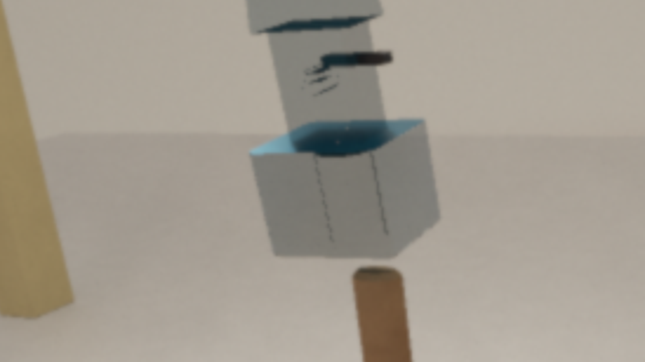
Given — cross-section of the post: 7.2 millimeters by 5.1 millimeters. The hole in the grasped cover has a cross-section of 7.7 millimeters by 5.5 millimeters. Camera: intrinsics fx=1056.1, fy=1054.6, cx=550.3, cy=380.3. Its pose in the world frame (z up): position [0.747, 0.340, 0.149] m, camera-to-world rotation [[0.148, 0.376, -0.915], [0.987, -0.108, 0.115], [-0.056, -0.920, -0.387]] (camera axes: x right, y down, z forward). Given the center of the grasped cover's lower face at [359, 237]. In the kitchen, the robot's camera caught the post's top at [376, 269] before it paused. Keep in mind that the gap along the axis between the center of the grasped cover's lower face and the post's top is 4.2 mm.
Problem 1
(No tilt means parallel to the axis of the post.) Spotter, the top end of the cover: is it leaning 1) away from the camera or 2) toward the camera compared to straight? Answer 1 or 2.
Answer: 2
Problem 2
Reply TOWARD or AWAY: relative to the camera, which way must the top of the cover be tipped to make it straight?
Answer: AWAY
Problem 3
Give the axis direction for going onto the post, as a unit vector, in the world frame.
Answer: [0.00, 0.00, -1.00]
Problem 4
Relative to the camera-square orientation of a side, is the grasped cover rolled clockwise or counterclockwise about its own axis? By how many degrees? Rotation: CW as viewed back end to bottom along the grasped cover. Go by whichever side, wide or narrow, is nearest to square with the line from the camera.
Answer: 32° clockwise
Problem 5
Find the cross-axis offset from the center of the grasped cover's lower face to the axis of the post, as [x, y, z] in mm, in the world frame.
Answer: [1.0, 1.7, 0.0]
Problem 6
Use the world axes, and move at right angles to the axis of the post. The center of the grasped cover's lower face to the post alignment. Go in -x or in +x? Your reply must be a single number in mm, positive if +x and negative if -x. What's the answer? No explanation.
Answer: 1.0
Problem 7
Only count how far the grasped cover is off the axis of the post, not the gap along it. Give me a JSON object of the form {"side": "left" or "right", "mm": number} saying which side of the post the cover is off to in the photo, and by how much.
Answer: {"side": "left", "mm": 1.6}
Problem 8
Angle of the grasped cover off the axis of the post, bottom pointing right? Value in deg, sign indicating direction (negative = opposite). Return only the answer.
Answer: 3
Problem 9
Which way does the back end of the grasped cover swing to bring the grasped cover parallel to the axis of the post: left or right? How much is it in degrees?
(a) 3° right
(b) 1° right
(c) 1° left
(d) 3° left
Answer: a
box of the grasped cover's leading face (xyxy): [270, 217, 444, 260]
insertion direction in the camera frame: [0.06, 0.92, 0.39]
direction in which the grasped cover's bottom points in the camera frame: [0.10, 0.89, 0.45]
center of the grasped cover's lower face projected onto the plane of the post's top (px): [363, 268]
